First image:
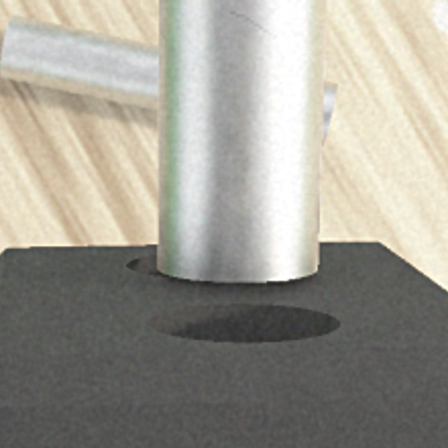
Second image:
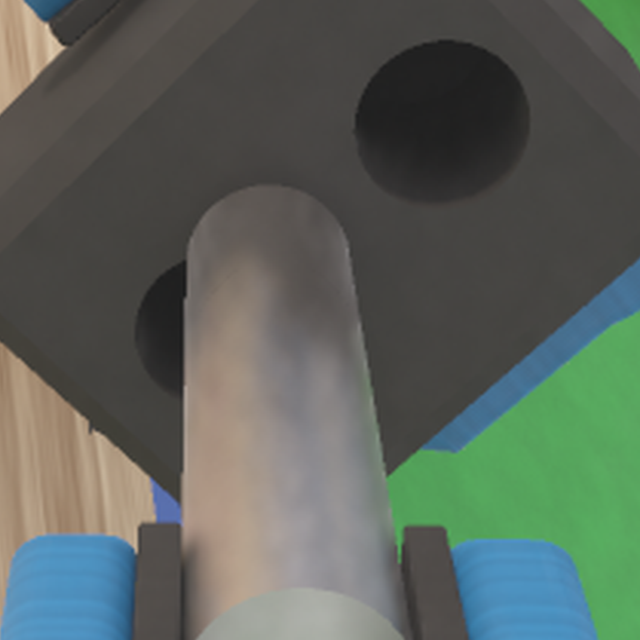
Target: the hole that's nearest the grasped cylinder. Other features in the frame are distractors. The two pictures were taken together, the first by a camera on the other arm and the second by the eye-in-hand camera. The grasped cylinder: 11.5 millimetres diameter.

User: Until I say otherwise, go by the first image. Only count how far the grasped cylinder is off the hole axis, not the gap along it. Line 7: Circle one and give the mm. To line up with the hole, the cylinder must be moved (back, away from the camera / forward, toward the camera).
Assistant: Back, away from the camera, 6.1 mm
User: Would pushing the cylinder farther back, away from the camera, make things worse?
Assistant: No
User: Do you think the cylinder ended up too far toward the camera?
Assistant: Yes
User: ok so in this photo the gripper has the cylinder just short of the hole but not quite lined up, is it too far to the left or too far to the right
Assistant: too far to the right
